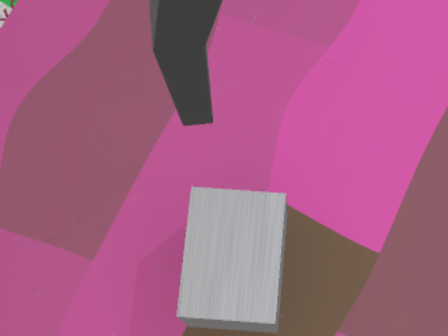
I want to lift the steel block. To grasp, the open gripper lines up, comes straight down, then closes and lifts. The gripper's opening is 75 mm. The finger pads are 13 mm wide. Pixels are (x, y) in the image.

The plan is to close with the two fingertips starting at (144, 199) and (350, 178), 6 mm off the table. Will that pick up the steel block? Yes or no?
No
